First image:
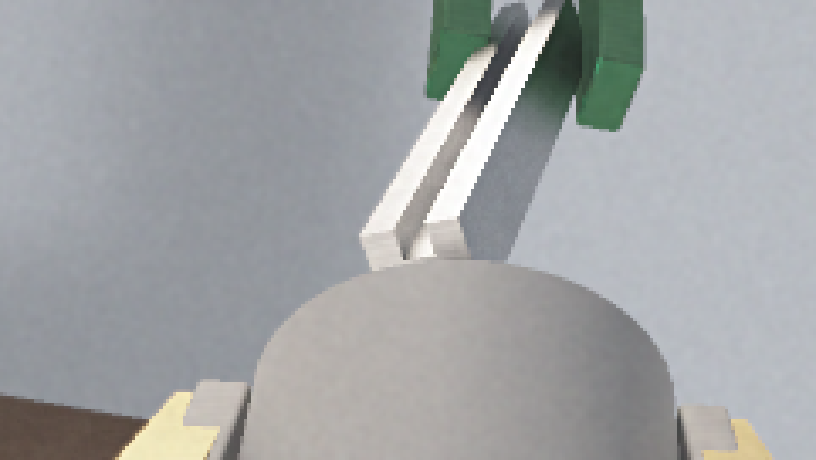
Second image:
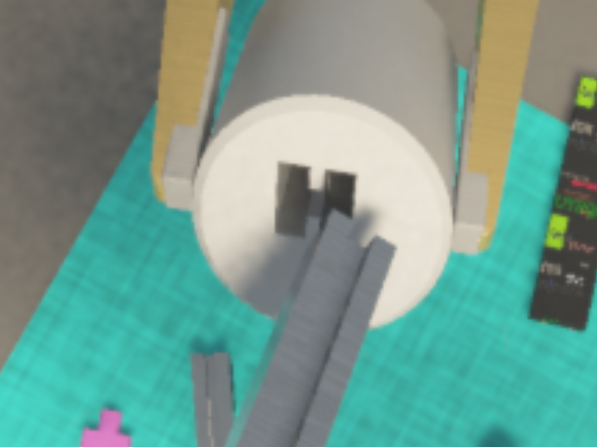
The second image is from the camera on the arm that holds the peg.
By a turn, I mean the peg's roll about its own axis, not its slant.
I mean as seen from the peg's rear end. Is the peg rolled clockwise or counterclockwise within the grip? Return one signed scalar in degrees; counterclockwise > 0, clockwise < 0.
-29
